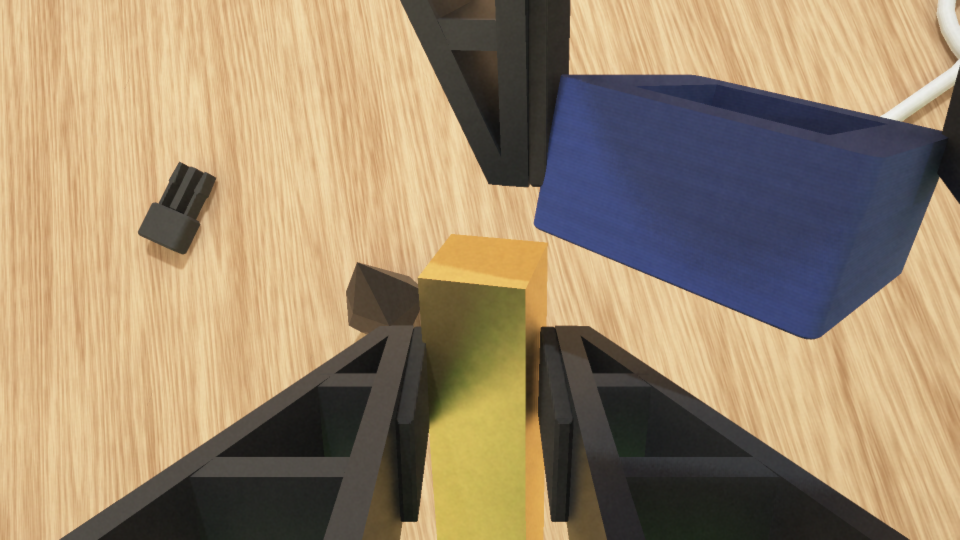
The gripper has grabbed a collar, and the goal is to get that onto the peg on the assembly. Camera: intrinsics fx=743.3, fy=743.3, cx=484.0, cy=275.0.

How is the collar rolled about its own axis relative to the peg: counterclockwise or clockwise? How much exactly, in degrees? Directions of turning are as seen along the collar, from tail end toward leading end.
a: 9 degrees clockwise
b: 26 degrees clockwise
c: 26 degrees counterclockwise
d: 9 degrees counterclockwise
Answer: b
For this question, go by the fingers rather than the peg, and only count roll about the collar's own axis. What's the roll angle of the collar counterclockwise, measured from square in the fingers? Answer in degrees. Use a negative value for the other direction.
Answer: -26
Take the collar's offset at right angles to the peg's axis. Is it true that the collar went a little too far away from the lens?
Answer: No
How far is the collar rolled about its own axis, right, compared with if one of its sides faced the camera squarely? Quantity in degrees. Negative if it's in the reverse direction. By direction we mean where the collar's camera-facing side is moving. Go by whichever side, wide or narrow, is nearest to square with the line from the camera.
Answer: -20
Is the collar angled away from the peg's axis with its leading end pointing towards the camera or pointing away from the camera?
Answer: Towards
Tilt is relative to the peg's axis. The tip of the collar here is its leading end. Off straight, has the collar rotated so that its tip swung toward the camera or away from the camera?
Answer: Toward the camera
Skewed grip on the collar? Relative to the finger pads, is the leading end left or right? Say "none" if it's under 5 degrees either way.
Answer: Left
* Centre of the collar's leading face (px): [721, 250]
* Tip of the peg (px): [485, 259]
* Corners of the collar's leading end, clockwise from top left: [527, 225], [665, 192], [903, 272], [813, 344]
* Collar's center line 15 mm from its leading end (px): [756, 129]
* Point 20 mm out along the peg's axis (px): [481, 113]
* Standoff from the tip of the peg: 4.3 mm
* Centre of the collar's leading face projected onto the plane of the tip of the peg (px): [717, 281]
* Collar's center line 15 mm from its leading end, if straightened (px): [736, 130]
